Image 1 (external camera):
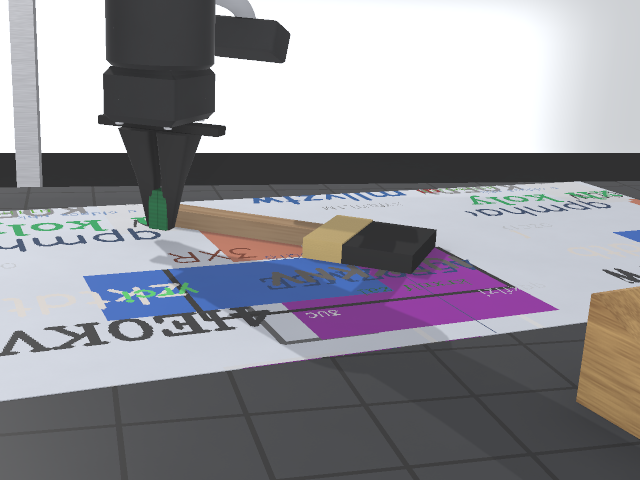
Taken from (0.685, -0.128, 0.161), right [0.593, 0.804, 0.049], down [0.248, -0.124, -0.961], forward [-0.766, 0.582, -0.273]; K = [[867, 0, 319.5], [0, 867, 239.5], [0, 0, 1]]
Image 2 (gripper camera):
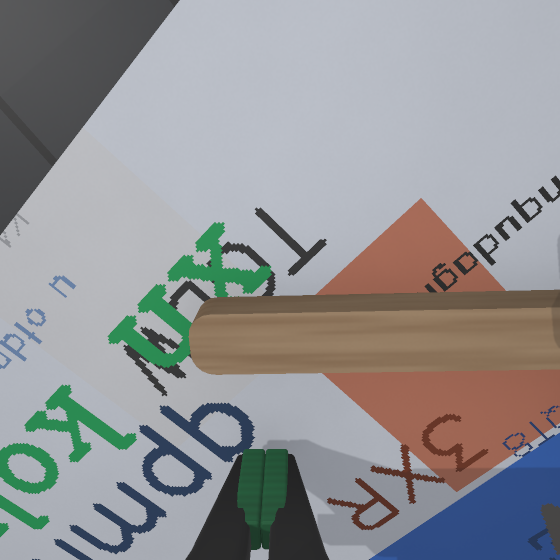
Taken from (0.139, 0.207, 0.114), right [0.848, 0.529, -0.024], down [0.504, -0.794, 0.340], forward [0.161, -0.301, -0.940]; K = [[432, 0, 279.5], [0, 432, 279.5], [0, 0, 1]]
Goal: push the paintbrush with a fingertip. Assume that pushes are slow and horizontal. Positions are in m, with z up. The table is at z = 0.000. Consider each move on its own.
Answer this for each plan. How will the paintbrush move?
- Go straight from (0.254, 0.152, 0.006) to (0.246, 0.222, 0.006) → It slides along with almost no turn.
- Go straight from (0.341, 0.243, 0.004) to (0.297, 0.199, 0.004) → It slides, and turns clockwise by about 15° (seen from above).
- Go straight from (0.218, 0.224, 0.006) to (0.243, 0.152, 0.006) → It slides, and turns counterclockwise by about 40° (seen from above).
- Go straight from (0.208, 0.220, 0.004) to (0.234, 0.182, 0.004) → It slides, and turns counterclockwise by about 25° (seen from above).
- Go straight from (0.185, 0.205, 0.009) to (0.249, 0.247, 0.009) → It slides, and turns clockwise by about 20° (seen from above).
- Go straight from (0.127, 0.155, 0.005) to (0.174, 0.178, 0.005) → It slides along with almost no turn.
